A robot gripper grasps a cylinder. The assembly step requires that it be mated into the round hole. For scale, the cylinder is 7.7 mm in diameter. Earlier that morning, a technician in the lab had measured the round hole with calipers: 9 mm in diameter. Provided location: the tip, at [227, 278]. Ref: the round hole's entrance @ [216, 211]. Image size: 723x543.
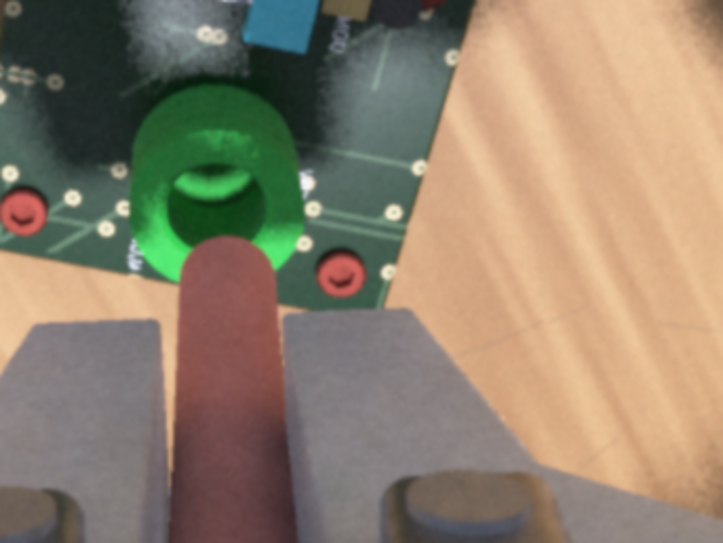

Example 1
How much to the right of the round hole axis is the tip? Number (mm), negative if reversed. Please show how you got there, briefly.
Tip at [227, 278], round hole at [216, 211]
Gap along the axis ≈ 11.0 mm
Pushed straight in, it lands at [223, 216]
Its miss has a component of 6.3 px to the right
Scale that way ≈ 11.34 px/mm
Offset = 6.3 / 11.34 = 0.6 mm
Answer: 0.6
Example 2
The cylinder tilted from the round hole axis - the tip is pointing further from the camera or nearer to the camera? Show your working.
Tip at [227, 278]
20 mm back along its center line: [230, 440]
If it were straight, that would be at [237, 431]
The difference has a component of 8.9 px further from the camera
At about 12.85 px/mm, that's 8.9 / 12.85 = 0.7 mm
Its back end leans asin(0.7 / 20) = 2° that way, so its tip points nearer to the camera
Answer: nearer
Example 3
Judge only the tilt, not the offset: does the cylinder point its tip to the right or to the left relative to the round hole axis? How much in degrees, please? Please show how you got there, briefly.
Tip at [227, 278]
20 mm back along its center line: [230, 440]
If it were straight, that would be at [237, 431]
The difference has a component of 6.7 px to the left
At about 15.18 px/mm, that's 6.7 / 15.18 = 0.4 mm
Its back end leans asin(0.4 / 20) = 1° that way, so its tip points to the right
Answer: 1 degree right
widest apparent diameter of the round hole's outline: 101 px
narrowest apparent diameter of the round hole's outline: 91 px
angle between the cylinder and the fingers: 16 degrees
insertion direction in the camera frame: [0.03, -0.32, 0.95]
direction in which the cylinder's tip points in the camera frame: [0.05, -0.35, 0.94]
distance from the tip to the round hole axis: 0.7 mm
